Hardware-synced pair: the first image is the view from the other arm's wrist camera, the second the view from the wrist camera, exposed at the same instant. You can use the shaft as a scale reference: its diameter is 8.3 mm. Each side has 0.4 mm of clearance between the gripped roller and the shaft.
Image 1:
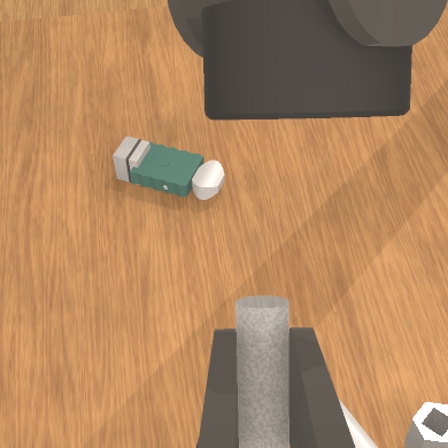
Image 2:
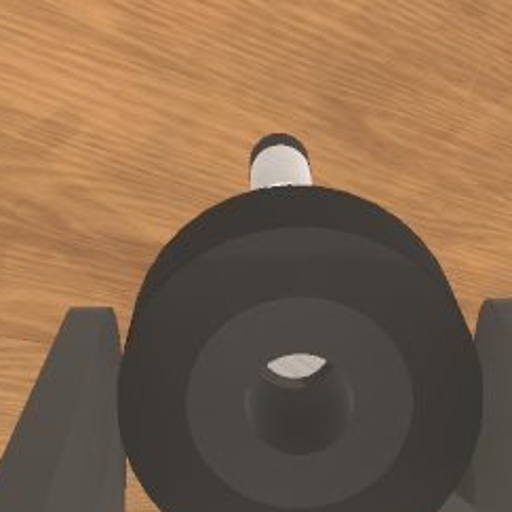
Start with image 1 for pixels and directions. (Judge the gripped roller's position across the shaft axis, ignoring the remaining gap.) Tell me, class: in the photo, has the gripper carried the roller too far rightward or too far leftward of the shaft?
It has carried it too far rightward.
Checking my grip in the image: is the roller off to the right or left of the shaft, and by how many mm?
Right, 6.9 mm
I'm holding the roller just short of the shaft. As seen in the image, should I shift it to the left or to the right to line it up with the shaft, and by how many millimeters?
To the left, 6.9 mm
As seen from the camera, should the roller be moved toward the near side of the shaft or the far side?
near
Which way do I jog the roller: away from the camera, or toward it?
toward
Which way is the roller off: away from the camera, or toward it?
away
